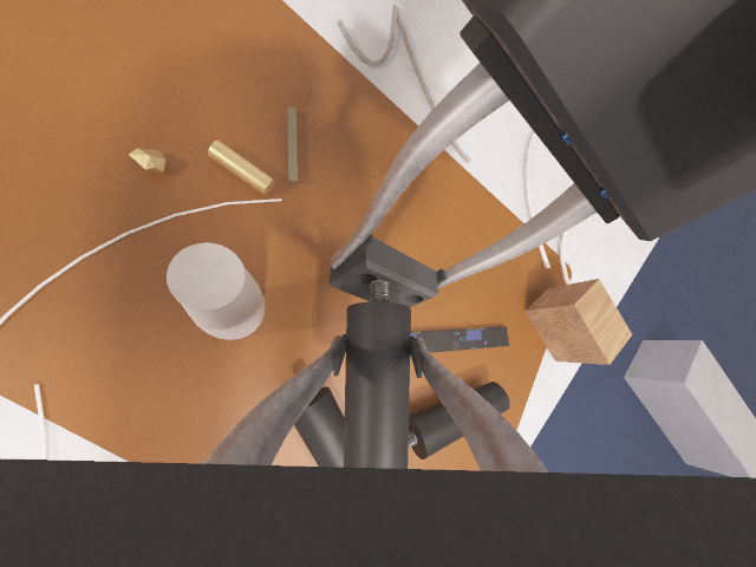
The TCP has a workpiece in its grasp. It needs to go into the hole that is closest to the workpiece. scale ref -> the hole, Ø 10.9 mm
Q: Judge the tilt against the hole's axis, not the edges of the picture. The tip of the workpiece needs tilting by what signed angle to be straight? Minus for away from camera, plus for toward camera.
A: -11°

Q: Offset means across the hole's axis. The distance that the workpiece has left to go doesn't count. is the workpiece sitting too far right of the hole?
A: yes

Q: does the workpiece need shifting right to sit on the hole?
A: no

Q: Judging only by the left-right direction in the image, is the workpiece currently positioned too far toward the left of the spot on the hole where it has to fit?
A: No
